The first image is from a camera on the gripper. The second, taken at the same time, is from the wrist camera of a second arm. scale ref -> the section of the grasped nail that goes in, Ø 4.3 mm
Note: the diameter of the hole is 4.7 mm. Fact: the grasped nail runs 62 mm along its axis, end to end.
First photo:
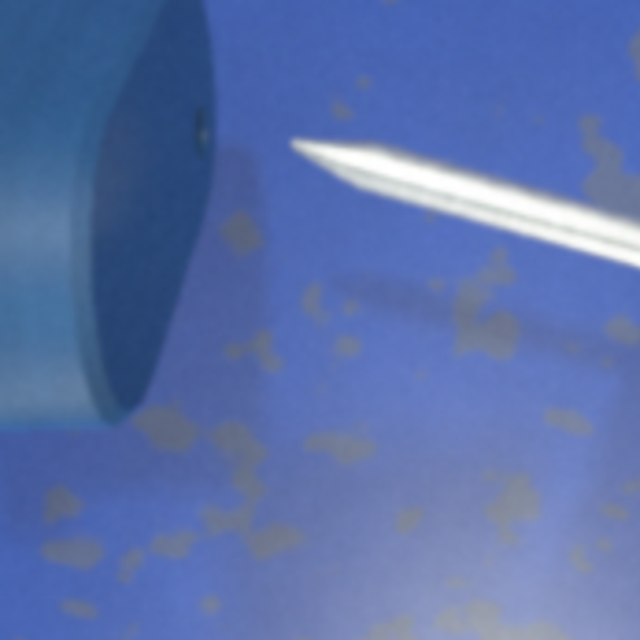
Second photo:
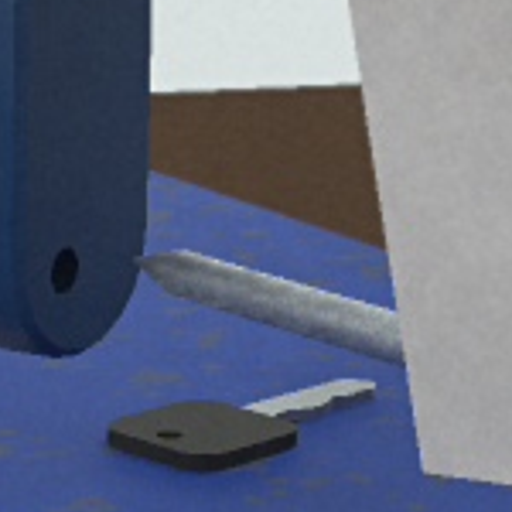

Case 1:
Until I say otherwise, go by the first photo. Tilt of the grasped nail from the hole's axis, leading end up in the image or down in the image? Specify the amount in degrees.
Up, 17°
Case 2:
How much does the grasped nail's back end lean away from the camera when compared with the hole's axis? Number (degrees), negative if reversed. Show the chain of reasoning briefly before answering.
If it were straight, the grasped nail would be seen about 82° from end-on
It's seen about 92° from end-on
Its back end leans 92 - 82 = 10° away from the camera, so its leading end points towards the camera
So: 10
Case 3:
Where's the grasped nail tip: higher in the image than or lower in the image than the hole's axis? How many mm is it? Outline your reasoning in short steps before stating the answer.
Leading end at [292, 143], hole at [201, 132]
Gap along the axis ≈ 8.0 mm
Pushed straight in, it lands at [197, 145]
Its miss has a component of 12.4 px down in the image
Scale that way ≈ 11.73 px/mm
Offset = 12.4 / 11.73 = 1.1 mm
So: Lower, 1.1 mm
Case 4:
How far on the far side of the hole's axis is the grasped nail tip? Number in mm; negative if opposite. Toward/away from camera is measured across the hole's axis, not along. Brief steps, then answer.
The first photo: leading end at [292, 143], hole at [201, 132]
The second photo: leading end at [135, 259], hole at [64, 270]
Let g be the gap along the axis, d the offset away from the first photo's camera, and s the offset downward in the first photo
s ≈ 1.1 mm
In the first photo it looks 7.5 mm out along the axis: 0.98 g + 0.19 d = 7.5
In the second photo it looks -2.1 mm across the axis (down is positive): 0.98 d - 0.21 s = -2.1
Solving: g = 8.0 mm, d = -1.9 mm
So: -1.9
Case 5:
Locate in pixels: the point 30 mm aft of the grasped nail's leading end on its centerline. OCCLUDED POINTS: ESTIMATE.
[621, 236]
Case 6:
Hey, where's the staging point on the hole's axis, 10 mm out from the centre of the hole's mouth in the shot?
[318, 130]
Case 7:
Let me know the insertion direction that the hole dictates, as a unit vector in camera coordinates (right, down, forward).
[-1.00, 0.02, -0.04]
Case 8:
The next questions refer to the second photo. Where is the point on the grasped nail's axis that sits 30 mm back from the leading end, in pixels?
[355, 326]
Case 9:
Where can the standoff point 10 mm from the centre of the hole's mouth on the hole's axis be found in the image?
[153, 284]
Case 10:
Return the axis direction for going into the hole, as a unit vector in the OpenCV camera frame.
[-0.91, -0.11, 0.39]
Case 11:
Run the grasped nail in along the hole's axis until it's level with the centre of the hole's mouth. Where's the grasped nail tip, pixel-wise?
[64, 249]
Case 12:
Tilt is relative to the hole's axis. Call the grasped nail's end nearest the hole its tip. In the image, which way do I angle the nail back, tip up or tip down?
Tip down
